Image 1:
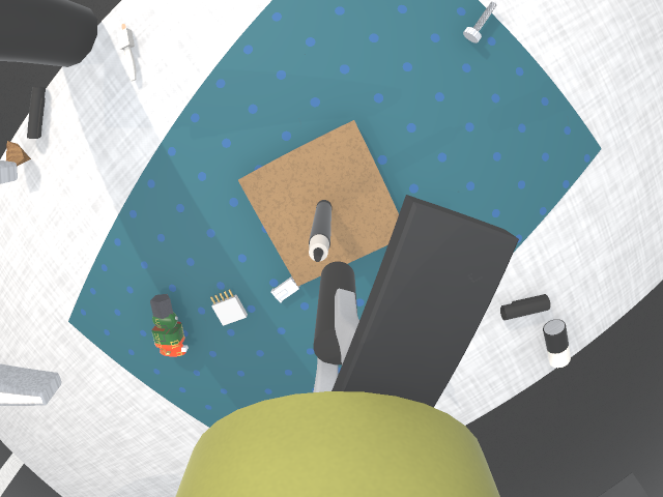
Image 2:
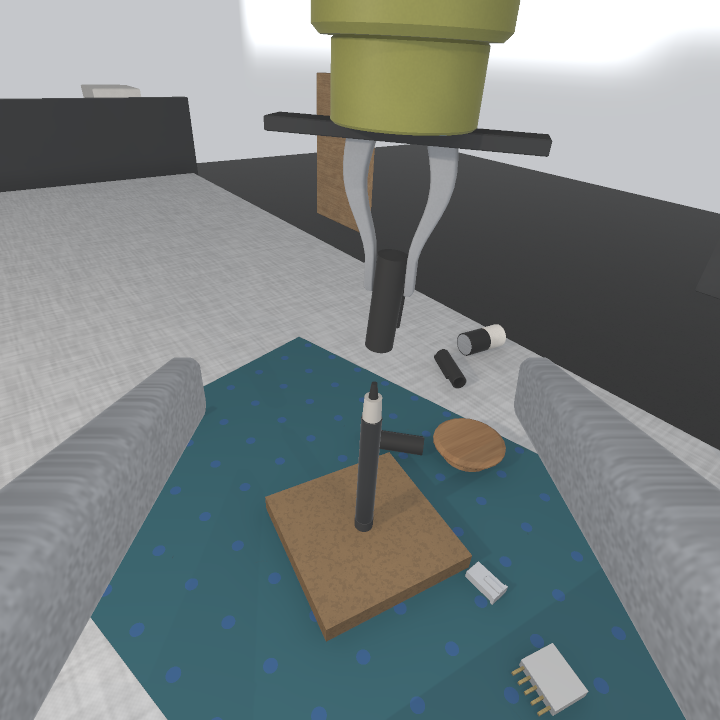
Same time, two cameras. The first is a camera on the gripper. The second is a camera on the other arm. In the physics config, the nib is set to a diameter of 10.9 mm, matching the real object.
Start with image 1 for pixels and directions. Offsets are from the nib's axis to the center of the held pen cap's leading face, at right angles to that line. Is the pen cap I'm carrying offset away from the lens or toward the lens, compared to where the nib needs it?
It's offset away from the lens.

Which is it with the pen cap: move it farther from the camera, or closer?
Move it closer to the camera, 1.3 mm.

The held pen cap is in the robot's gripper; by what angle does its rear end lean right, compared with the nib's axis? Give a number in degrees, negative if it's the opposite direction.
-1

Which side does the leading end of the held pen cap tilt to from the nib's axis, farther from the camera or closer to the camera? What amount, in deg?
4° closer

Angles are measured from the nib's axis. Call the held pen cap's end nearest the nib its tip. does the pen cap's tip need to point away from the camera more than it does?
yes
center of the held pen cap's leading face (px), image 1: x=337, y=276
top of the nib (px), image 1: x=317, y=258
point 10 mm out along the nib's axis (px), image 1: x=316, y=266
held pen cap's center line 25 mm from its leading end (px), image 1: x=337, y=305
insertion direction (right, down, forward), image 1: [0.00, -0.32, 0.95]
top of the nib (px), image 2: x=374, y=383
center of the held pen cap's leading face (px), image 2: x=378, y=345
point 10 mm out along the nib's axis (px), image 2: x=375, y=367
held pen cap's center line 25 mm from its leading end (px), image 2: x=385, y=304
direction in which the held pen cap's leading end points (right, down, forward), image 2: [-0.11, 0.82, 0.56]
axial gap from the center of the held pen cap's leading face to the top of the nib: 17.8 mm
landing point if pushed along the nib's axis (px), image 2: x=376, y=372
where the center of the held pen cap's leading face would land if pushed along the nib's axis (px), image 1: x=337, y=262

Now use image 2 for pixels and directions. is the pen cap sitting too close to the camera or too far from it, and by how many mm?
too far from the camera, 9.9 mm

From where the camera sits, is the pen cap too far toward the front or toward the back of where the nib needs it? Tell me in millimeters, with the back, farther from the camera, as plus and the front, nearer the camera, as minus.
+9.9 mm
